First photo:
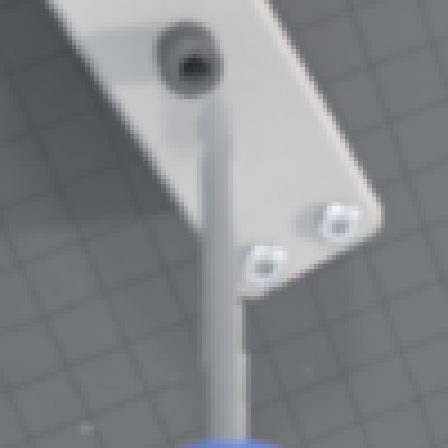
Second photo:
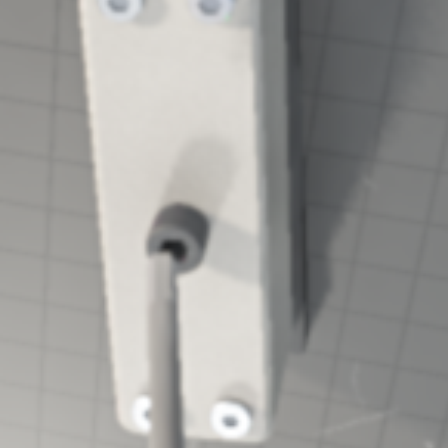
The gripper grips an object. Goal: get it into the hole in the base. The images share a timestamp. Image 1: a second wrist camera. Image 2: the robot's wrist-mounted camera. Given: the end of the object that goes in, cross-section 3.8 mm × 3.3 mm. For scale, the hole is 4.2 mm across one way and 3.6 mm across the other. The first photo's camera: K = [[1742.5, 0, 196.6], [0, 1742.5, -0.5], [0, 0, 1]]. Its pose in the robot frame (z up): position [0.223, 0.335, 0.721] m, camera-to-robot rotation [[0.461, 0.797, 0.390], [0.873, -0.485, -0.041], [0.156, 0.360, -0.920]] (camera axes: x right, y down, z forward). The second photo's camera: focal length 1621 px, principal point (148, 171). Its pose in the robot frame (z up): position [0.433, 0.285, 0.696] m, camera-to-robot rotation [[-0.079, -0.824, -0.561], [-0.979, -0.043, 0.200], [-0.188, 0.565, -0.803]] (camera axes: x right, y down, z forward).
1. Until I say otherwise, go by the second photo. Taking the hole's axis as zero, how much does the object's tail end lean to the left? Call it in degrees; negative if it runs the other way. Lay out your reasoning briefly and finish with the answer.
Tip at (161, 264)
30 mm back along its center line: (166, 420)
If it were straight, that would be at (109, 418)
The difference has a component of 54.0 px to the right
At about 9.35 px/mm, that's 54.0 / 9.35 = 5.8 mm
Its tail end leans asin(5.8 / 30) = 11° that way, so its tip points to the left
Answer: -11
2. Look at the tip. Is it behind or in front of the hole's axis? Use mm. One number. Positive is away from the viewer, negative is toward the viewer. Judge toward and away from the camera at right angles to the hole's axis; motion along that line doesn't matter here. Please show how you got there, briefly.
The second photo: tip at (161, 264), hole at (173, 251)
The first photo: tip at (215, 111), hole at (193, 70)
Let g be the gap along the axis, d the offset away from the second photo's camera, and s the offset to the right in the second photo
s ≈ -0.9 mm
In the second photo it looks 1.9 mm out along the axis: 0.57 g + 0.82 d = 1.9
In the first photo it looks 5.3 mm out along the axis: 0.49 g - 0.85 d - 0.17 s = 5.3
Solving: g = 6.6 mm, d = -2.3 mm
Answer: -2.3
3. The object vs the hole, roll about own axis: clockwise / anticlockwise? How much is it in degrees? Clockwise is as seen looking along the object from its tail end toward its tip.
Unclear from this view: somewhere between 6° clockwise and 23° anticlockwise. A closer look or another angle would help.
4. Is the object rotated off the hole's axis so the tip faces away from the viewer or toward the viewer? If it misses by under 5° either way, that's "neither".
neither
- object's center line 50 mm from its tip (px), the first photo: (224, 422)
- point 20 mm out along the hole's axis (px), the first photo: (229, 155)
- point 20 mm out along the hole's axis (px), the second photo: (142, 345)
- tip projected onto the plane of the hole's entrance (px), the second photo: (171, 235)
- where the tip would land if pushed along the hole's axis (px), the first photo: (204, 85)
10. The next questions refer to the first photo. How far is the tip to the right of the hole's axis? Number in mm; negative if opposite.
0.5
